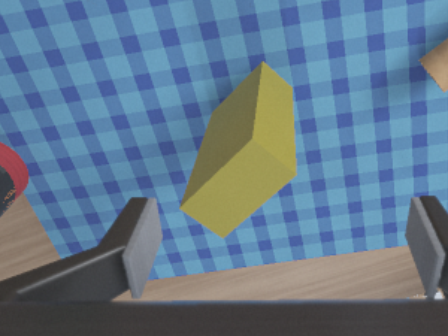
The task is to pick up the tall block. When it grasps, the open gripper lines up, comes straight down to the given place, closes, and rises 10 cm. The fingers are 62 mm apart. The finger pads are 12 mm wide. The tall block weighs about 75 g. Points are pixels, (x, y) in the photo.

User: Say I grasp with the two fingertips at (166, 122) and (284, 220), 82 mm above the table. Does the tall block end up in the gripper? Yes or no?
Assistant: Yes
